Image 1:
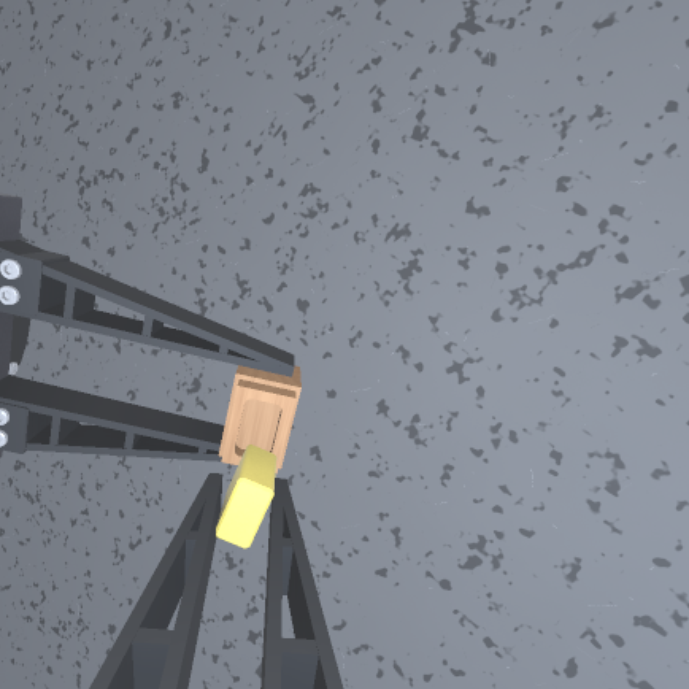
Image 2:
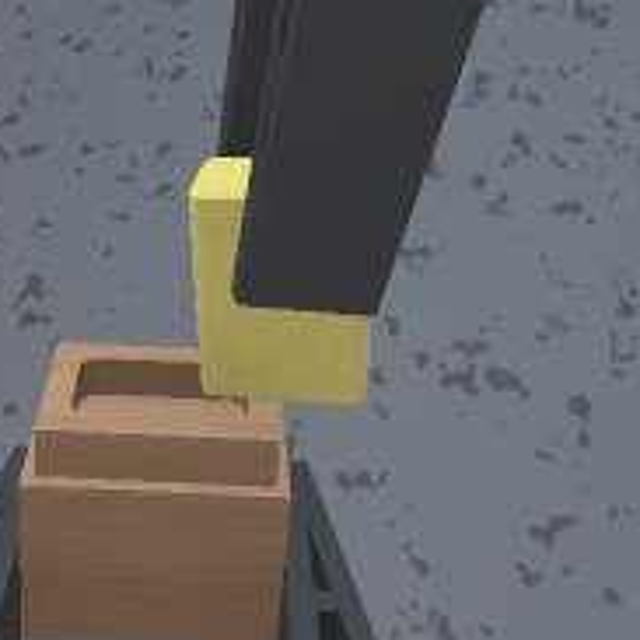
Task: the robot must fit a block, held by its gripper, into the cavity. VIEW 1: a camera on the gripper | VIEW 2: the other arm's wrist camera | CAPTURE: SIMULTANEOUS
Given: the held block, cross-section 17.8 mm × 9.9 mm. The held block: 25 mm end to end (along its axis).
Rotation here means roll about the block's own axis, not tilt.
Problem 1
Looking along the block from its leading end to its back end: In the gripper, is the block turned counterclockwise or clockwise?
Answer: counterclockwise
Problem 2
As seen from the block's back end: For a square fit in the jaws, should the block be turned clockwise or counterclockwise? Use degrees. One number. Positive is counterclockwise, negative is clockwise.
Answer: 19
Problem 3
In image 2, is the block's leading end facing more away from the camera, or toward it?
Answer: away
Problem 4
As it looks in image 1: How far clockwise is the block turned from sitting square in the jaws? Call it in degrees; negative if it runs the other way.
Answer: 19
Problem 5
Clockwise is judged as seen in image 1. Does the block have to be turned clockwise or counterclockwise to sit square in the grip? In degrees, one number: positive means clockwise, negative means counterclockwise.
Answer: -19
